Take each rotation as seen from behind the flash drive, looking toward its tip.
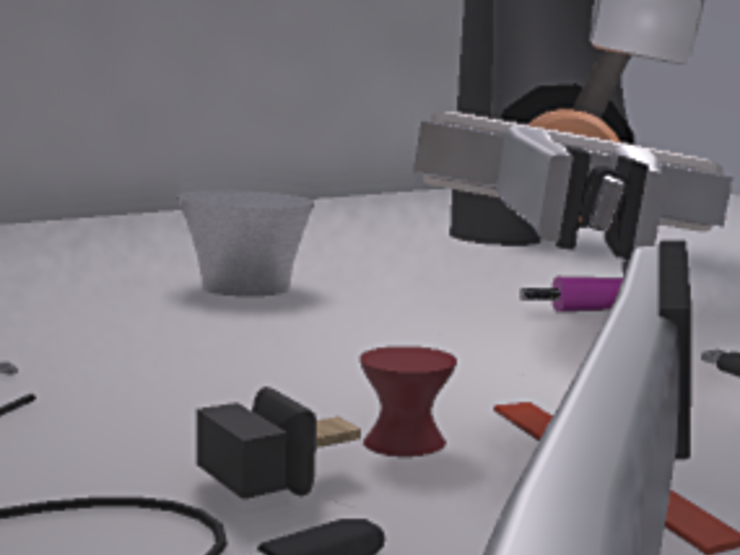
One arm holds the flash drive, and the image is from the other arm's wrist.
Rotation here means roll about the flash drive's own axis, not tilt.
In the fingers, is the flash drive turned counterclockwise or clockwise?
counterclockwise

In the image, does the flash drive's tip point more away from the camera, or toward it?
toward
